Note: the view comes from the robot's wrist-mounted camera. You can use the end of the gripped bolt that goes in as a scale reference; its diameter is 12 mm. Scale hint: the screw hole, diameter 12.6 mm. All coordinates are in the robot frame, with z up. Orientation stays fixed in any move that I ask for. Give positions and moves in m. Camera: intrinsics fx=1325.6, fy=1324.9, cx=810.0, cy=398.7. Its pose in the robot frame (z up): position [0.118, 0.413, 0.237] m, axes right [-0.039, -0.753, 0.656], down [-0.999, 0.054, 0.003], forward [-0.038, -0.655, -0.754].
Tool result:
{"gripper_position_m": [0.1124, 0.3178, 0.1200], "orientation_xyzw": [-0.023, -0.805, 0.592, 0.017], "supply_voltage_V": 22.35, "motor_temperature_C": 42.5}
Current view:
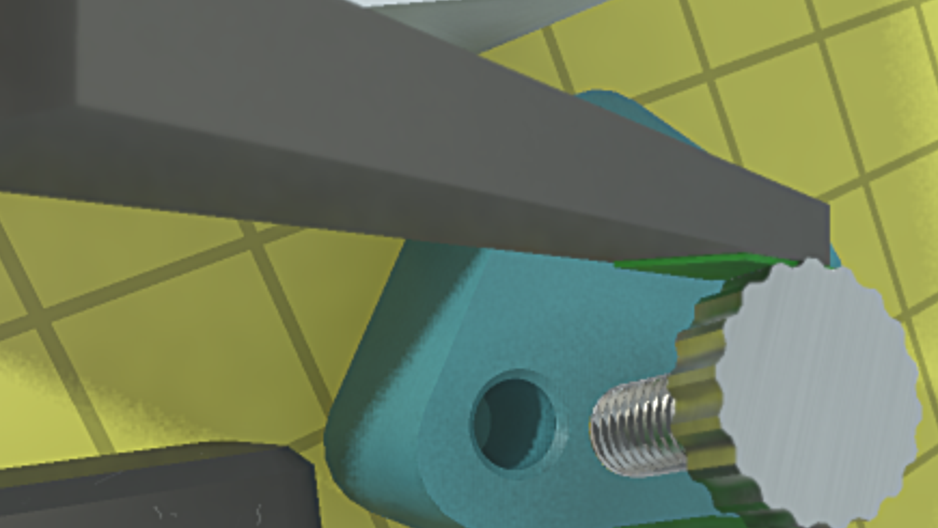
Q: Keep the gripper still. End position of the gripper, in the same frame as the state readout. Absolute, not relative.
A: [0.1124, 0.3178, 0.1200]

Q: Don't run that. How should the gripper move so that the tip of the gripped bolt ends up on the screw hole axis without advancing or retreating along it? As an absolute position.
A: [0.1131, 0.3211, 0.1200]

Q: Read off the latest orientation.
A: [-0.023, -0.805, 0.592, 0.017]
